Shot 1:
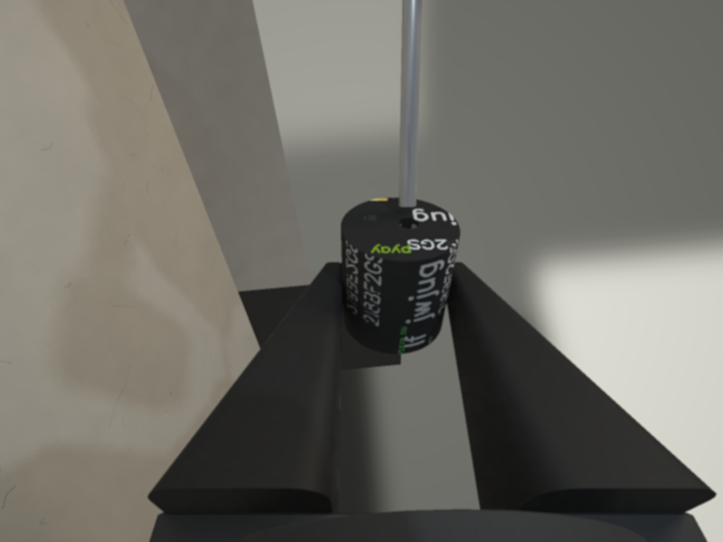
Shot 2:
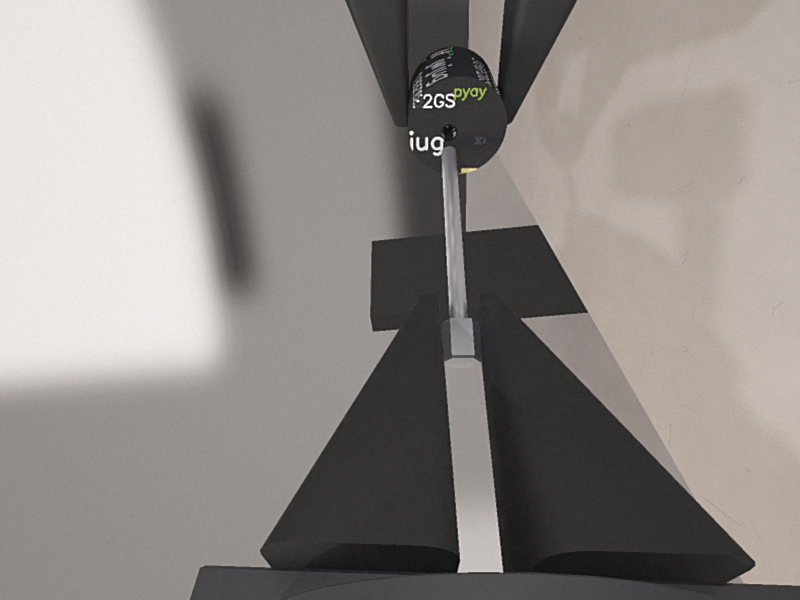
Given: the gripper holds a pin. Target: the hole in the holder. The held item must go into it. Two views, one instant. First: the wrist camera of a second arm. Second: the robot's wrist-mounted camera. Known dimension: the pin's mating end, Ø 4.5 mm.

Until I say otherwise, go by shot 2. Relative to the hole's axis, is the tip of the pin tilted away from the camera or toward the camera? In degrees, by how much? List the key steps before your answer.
Tip at (448, 151)
50 mm back along its center line: (457, 296)
If it were straight, that would be at (460, 248)
The difference has a component of 56.5 px away from the camera
At about 3.08 px/mm, that's 56.5 / 3.08 = 18.3 mm
Its tail end leans asin(18.3 / 50) = 21° that way, so its tip points toward the camera
So: toward, 21°
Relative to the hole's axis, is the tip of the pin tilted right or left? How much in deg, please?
right, 3°
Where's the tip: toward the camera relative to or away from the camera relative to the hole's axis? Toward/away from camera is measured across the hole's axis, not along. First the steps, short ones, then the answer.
Shot 2: tip at (448, 151), hole at (449, 133)
Shot 1: tip at (407, 205), hole at (408, 223)
Let g be the gap along the axis, d the offset away from shot 2's camera, and s the offset to the right in shot 2
s ≈ -0.8 mm
In shot 2 it looks 5.4 mm out along the axis: 0.39 g + 0.92 d + 0.01 s = 5.4
In shot 1 it looks 4.4 mm out along the axis: 0.85 g + 0.49 d - 0.17 s = 4.4
Solving: g = 2.2 mm, d = 5.0 mm
So: away
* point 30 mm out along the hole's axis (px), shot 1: (421, 98)
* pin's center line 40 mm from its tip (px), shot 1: (411, 32)
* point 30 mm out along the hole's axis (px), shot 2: (455, 180)
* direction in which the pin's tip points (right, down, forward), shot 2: [0.01, -0.91, 0.42]
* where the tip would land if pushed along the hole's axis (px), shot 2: (448, 148)
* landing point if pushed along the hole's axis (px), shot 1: (406, 213)
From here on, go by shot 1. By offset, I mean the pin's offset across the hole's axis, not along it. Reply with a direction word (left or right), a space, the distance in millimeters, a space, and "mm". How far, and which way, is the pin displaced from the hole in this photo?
left 0.8 mm
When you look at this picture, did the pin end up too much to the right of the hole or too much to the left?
left
